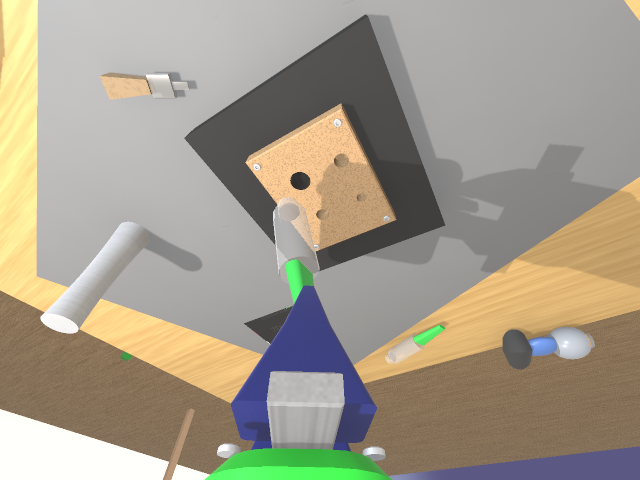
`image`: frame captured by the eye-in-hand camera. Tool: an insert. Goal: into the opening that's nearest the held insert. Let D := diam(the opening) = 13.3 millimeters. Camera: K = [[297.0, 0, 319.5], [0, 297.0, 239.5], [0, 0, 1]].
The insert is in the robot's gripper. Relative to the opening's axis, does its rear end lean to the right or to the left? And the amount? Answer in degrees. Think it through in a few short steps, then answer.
Tip at (287, 204)
50 mm back along its center line: (298, 267)
If it were straight, that would be at (273, 266)
The difference has a component of 24.8 px to the right
At about 2.23 px/mm, that's 24.8 / 2.23 = 11.1 mm
Its rear end leans asin(11.1 / 50) = 13° that way, so its tip points to the left
=> 13 deg right
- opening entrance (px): (300, 181)
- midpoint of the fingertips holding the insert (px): (307, 302)
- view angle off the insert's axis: 35 deg
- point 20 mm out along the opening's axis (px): (297, 197)
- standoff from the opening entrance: 29.5 mm
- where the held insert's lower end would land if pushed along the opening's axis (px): (293, 179)
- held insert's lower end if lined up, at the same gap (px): (295, 206)
